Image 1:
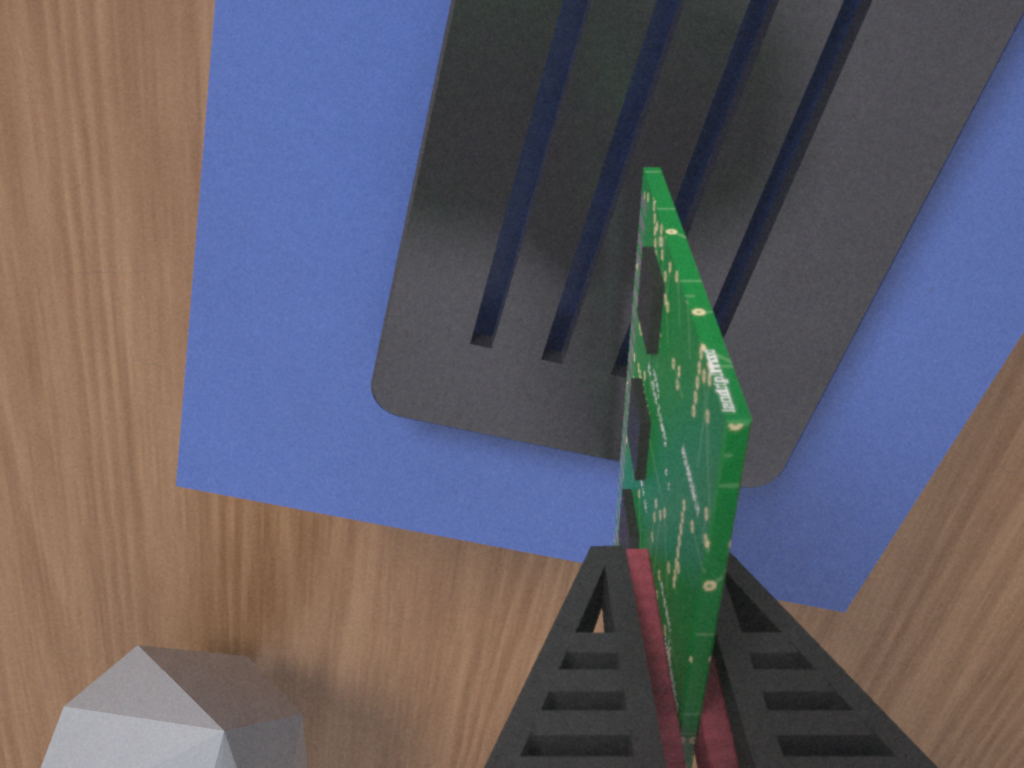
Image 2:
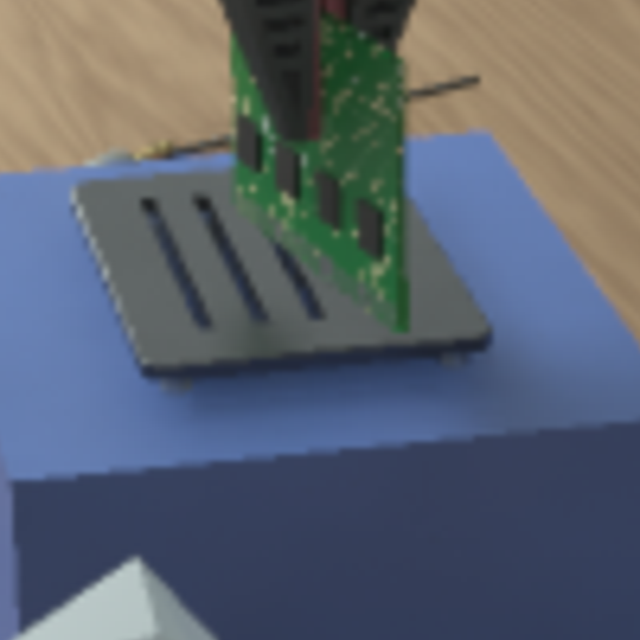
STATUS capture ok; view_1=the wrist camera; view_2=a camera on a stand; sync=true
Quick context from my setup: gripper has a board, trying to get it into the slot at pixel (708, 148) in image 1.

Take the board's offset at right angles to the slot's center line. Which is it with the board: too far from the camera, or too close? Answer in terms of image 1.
Too far from the camera, 23.7 mm.
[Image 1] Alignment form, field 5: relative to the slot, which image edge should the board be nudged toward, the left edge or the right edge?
Right edge
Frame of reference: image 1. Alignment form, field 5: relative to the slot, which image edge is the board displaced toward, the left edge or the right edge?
Left edge
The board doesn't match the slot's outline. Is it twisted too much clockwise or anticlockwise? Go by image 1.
anticlockwise
